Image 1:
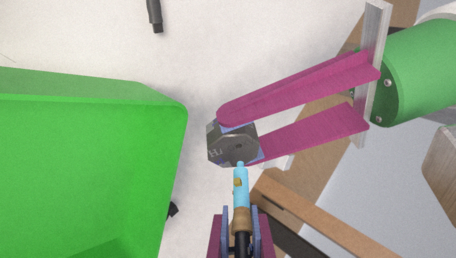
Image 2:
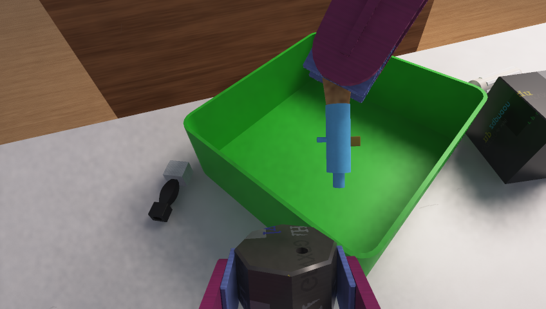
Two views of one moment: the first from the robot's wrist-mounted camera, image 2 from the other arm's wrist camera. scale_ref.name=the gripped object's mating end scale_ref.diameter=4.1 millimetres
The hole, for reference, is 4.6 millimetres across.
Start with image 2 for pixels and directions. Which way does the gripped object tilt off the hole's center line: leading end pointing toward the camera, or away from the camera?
toward
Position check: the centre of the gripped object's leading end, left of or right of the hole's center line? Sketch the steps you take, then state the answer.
Leading end at (338, 187), hole at (301, 250)
Gap along the axis ≈ 23.9 mm
Pushed straight in, it lands at (339, 250)
Its miss has a component of 37.6 px right
Scale that way ≈ 2.77 px/mm
Offset = 37.6 / 2.77 = 13.6 mm
Answer: right
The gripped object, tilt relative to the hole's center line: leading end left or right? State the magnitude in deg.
0°
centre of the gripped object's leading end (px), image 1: (240, 162)
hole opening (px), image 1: (238, 146)
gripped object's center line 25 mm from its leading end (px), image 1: (241, 202)
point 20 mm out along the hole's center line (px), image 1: (243, 169)
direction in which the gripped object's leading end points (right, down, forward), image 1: [0.01, -0.73, 0.69]
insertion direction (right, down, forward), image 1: [-0.11, -0.71, 0.69]
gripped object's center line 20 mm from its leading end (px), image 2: (338, 130)
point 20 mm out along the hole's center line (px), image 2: (300, 198)
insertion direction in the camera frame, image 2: [0.05, 0.99, 0.16]
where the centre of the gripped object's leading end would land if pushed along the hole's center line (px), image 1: (235, 133)
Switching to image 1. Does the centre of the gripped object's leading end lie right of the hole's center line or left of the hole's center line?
left
